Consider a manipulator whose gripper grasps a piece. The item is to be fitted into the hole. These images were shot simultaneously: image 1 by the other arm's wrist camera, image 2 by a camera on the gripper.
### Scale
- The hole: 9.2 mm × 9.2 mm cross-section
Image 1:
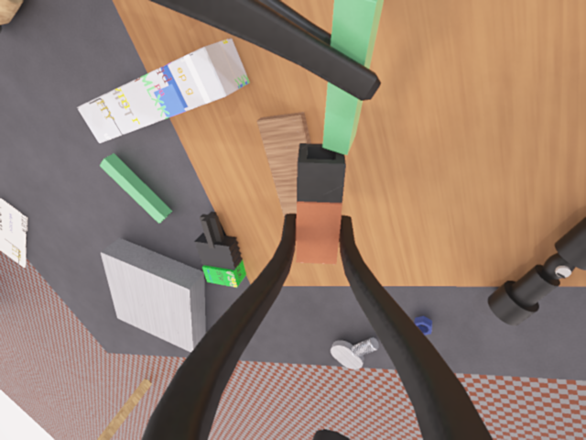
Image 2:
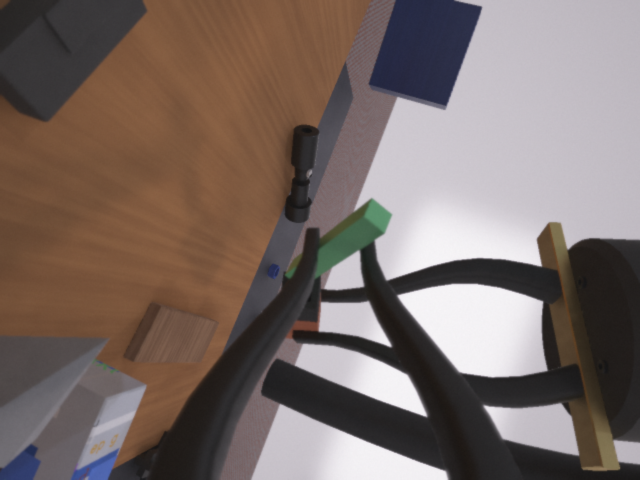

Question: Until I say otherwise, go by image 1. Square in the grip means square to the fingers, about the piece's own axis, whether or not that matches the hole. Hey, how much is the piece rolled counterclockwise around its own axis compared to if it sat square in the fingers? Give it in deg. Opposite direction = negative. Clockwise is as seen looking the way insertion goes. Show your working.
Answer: Across its tip, its midline runs from (326, 137) to (351, 145)
Square in the fingers, that would run from (326, 141) to (352, 141)
So it's rolled about 22° clockwise
Final answer: -22

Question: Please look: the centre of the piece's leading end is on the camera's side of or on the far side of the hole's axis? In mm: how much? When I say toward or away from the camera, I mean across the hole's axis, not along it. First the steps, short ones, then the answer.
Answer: Image 1: tip at (339, 141), hole at (321, 152)
Image 2: tip at (297, 273), hole at (300, 290)
Let g be the gap along the axis, d the offset away from image 1's camera, and s the offset to the right in image 1
s ≈ 5.4 mm
In image 1 it looks 3.8 mm out along the axis: 0.9 g + 0.43 d - 0.01 s = 3.8
In image 2 it looks -0.4 mm across the axis (right is positive): -0.96 d + 0.26 s = -0.4
Solving: g = 3.4 mm, d = 1.9 mm
Final answer: Far side, 1.9 mm

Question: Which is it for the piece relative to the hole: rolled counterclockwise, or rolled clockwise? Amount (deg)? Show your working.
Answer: Across its tip, its midline runs from (326, 137) to (351, 145)
Matched to the hole, that would run from (326, 141) to (352, 141)
So it's rolled about 19° clockwise
Final answer: Clockwise, 19 degrees

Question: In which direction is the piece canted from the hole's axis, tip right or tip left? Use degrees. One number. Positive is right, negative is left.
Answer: -1

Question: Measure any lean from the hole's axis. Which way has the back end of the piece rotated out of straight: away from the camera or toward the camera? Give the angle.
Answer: Toward the camera, 30°
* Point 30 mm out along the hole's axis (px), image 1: (326, 53)
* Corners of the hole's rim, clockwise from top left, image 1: (307, 146), (335, 147), (336, 159), (306, 158)
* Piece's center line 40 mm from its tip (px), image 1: (354, 34)
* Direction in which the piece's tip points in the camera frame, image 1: [0.03, 0.40, 0.92]
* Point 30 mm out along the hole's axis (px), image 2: (296, 253)
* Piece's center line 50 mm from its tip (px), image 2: (375, 217)
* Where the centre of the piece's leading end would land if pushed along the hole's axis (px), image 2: (297, 276)
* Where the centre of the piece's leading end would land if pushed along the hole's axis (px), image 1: (338, 151)

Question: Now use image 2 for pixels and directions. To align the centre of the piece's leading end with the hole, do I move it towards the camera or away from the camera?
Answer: Towards
